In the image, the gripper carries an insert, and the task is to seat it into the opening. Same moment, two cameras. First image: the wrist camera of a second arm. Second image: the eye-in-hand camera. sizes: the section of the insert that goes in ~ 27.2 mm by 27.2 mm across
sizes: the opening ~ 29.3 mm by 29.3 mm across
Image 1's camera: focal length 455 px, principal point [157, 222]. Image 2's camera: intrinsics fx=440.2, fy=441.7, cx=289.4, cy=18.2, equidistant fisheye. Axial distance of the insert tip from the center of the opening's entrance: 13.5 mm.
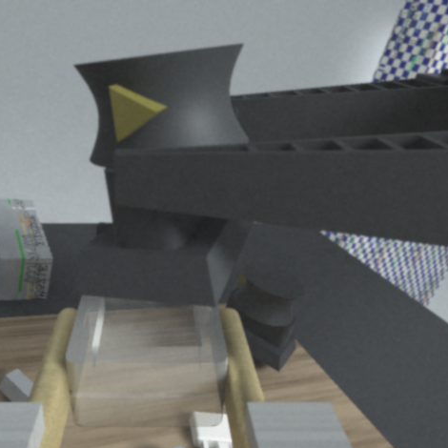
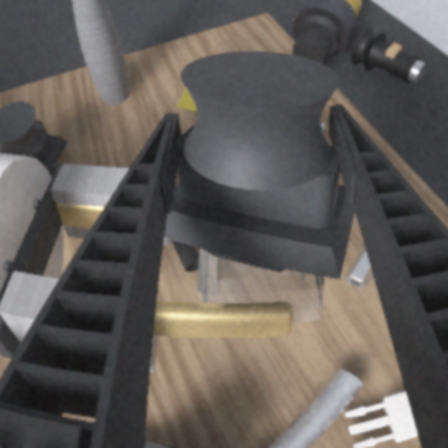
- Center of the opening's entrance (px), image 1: [148, 313]
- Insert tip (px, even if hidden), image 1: [182, 275]
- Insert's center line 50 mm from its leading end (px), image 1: [162, 92]
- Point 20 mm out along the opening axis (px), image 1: [147, 253]
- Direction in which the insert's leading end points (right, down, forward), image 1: [0.12, 0.93, 0.35]
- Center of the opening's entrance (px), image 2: [258, 246]
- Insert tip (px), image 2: [256, 243]
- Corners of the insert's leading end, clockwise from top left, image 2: [236, 217], [296, 229], [279, 272], [213, 256]
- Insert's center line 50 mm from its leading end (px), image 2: [259, 105]
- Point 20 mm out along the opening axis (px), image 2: [255, 208]
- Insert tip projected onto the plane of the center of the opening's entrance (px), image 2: [258, 267]
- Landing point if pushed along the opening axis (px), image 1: [181, 314]

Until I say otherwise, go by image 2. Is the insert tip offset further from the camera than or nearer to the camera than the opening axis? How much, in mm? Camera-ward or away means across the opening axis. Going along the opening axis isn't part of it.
Nearer, 9.9 mm

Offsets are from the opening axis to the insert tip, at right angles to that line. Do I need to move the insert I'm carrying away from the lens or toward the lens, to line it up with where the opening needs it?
I need to move it away from the lens.

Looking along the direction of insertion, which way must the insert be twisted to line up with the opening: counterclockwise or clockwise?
counterclockwise

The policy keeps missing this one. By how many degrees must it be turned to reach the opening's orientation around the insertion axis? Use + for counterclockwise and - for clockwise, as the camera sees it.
20°

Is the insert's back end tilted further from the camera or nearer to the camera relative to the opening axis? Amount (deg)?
Further, 7°

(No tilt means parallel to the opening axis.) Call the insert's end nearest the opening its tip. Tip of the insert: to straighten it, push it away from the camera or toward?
Away

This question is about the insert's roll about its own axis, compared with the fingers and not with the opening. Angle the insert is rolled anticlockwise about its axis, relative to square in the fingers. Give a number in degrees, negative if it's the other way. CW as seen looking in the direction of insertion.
-20

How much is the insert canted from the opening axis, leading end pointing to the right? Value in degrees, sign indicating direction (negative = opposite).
-4

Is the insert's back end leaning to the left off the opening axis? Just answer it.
No
